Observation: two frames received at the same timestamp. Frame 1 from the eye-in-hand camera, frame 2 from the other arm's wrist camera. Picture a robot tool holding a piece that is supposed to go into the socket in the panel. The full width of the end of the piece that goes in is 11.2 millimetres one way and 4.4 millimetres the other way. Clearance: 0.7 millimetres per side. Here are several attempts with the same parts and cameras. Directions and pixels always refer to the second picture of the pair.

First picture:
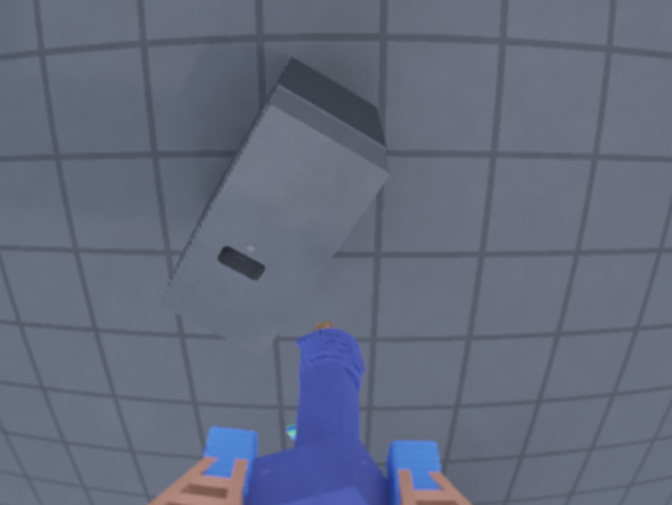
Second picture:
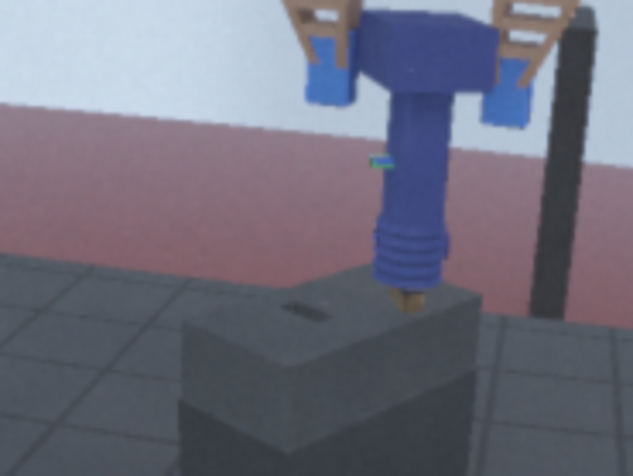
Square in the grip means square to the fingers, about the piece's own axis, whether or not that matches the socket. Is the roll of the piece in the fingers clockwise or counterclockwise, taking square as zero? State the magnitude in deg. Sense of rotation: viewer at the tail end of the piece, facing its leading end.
30.1° counterclockwise
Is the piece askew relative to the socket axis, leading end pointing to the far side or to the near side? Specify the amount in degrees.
0.0°
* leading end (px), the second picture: (404, 303)

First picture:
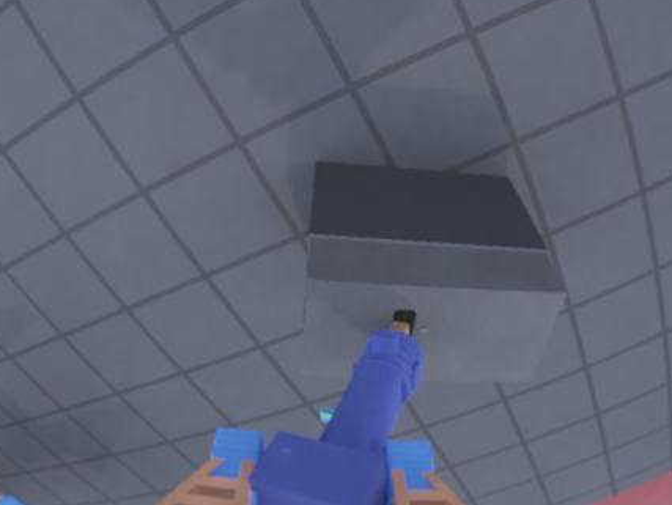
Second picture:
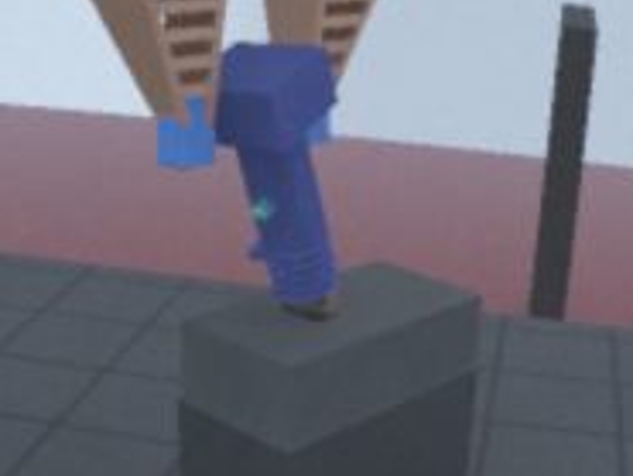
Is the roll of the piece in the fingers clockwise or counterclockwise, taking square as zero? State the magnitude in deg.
10.7° counterclockwise
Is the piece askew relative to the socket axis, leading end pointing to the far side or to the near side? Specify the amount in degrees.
14.9° to the far side
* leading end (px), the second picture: (312, 305)

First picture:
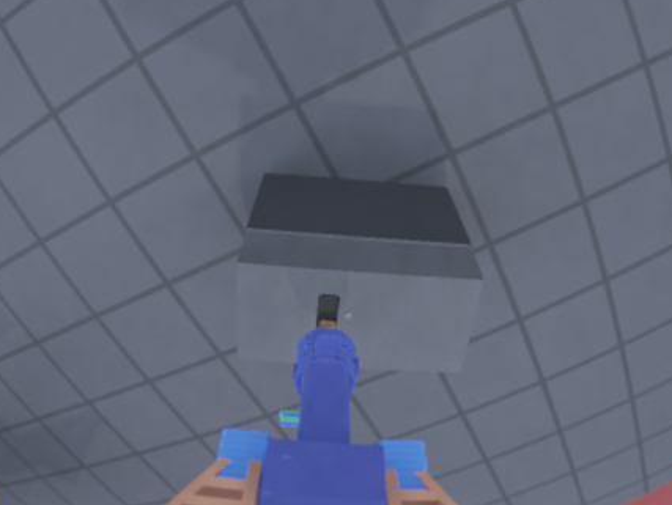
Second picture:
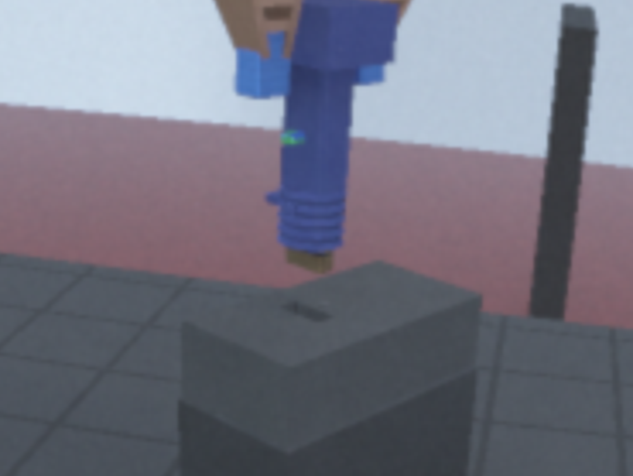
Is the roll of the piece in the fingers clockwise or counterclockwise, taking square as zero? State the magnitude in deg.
0.0°
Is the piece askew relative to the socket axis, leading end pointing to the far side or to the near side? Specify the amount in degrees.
0.0°
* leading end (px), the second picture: (308, 266)

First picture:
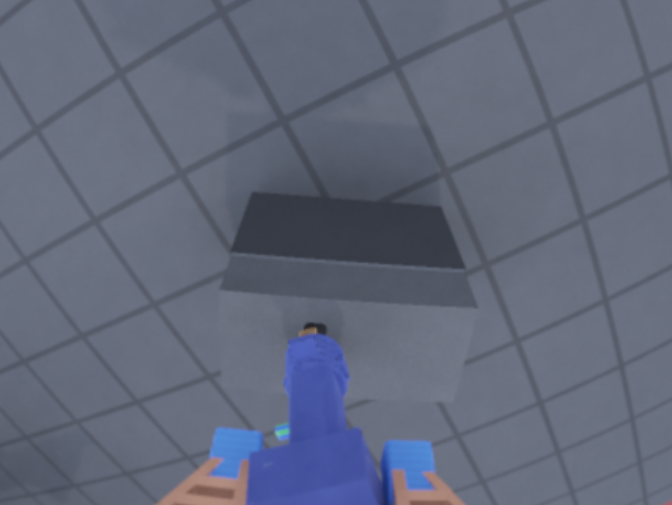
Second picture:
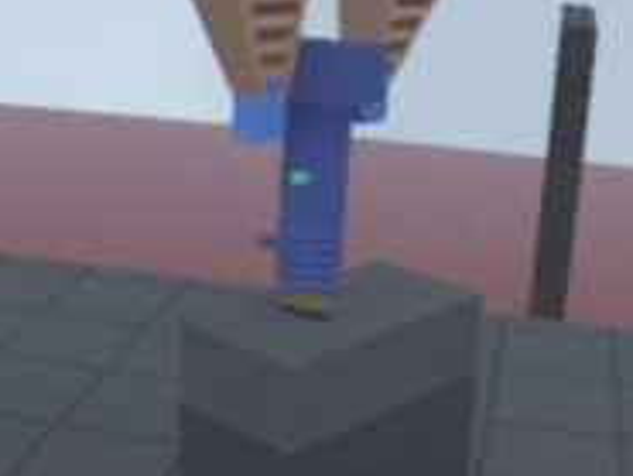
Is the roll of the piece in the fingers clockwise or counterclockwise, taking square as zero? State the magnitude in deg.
21.3° counterclockwise
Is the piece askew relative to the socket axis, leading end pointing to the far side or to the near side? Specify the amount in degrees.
5.0° to the near side
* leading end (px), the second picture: (306, 305)
